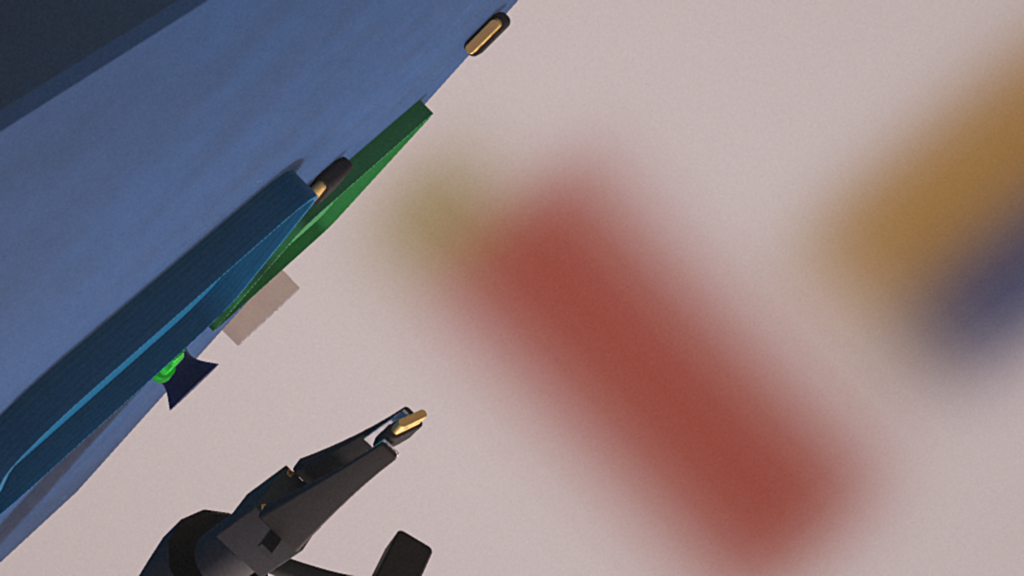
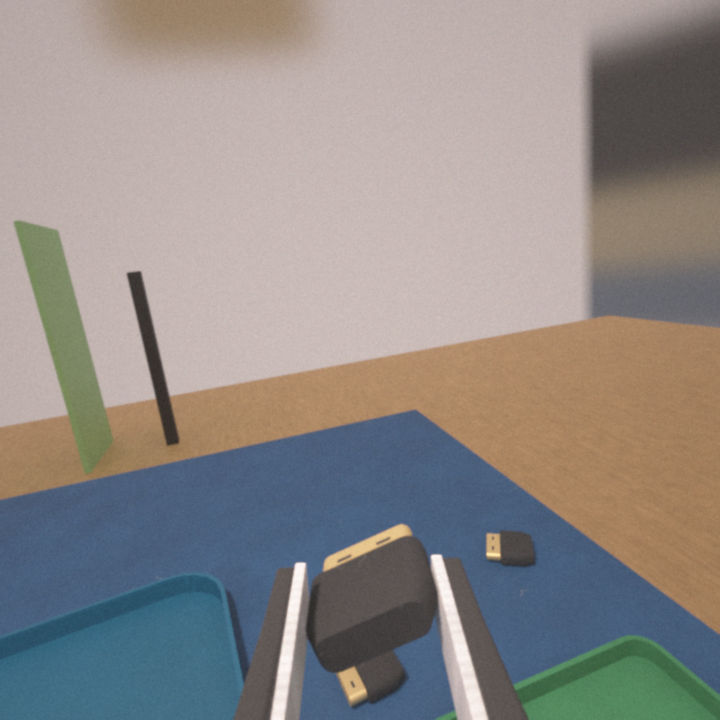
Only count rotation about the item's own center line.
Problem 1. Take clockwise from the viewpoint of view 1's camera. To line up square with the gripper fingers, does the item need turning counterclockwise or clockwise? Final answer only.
Counterclockwise
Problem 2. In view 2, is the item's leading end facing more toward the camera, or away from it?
Away
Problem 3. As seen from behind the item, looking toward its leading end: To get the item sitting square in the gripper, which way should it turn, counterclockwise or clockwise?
Clockwise
